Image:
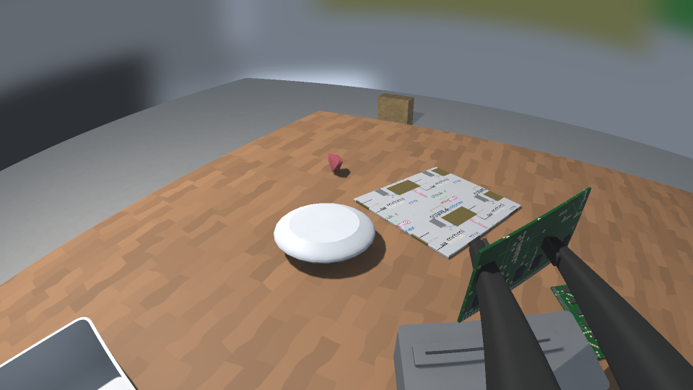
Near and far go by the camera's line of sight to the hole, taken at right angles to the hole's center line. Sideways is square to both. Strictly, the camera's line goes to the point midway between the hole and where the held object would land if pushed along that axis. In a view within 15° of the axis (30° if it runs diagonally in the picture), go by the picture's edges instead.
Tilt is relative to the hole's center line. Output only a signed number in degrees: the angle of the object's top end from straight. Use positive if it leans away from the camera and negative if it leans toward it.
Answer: -7.6
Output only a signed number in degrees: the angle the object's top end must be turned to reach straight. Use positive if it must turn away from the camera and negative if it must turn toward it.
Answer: 7.6
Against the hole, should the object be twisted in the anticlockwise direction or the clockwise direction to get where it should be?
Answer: clockwise
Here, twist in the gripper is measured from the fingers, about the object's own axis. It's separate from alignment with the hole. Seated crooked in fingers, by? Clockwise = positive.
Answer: -27.2°
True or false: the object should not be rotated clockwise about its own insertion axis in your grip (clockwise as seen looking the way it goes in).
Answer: False
